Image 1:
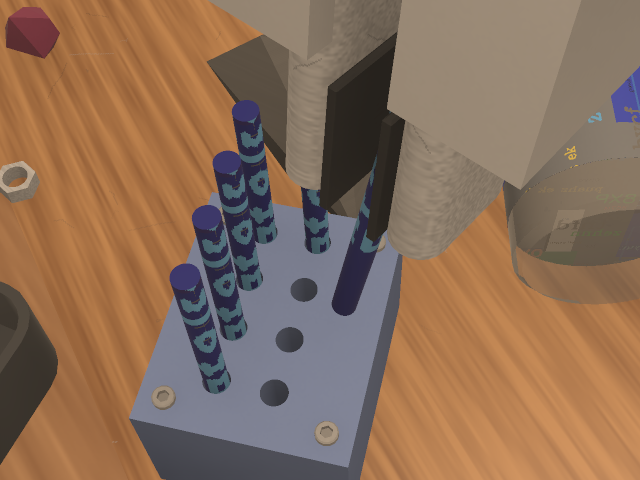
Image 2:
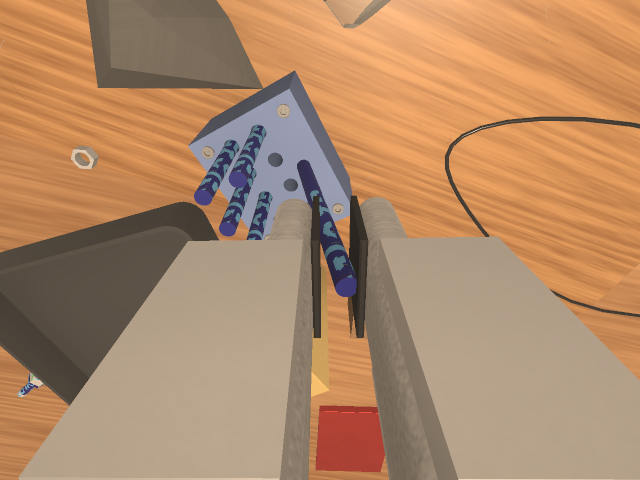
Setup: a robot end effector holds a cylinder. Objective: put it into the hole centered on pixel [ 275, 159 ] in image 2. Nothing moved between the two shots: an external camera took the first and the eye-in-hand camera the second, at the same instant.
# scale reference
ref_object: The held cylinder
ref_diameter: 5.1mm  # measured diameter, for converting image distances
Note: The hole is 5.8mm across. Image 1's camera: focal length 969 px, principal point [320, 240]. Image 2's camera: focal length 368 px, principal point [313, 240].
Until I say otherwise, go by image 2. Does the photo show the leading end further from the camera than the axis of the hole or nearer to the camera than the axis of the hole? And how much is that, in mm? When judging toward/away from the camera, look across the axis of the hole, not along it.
nearer, 2.4 mm
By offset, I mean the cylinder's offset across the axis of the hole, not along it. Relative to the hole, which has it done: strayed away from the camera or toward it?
toward
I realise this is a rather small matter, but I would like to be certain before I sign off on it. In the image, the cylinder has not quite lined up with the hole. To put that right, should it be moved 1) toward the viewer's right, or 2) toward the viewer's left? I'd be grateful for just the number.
2
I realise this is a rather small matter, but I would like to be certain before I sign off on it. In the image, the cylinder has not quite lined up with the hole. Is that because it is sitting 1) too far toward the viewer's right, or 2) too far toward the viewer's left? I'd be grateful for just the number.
1
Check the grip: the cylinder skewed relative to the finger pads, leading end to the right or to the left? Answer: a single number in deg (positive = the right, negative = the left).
-9.4
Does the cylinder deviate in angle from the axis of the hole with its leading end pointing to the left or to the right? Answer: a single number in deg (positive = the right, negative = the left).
-8.7
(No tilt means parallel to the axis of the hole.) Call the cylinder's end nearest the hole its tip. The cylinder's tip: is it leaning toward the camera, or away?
away
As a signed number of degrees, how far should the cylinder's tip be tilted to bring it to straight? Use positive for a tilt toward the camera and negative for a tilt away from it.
+4.3°
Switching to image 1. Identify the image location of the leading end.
[344, 304]
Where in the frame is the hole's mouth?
[304, 289]
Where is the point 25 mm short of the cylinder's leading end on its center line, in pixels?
[363, 247]
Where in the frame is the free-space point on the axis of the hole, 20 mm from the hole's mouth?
[298, 239]
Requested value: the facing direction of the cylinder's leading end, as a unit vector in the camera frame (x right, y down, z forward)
[-0.11, 0.47, 0.88]
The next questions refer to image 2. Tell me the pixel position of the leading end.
[303, 166]
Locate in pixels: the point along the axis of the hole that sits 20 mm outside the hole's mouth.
[269, 182]
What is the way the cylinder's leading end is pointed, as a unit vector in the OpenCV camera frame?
[-0.15, -0.52, 0.84]
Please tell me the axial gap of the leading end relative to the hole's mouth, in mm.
6.7 mm
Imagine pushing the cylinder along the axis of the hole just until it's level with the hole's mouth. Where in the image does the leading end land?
[304, 159]
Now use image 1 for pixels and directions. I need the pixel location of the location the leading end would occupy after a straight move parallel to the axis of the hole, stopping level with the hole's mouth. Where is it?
[344, 319]
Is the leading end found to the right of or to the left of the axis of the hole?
right
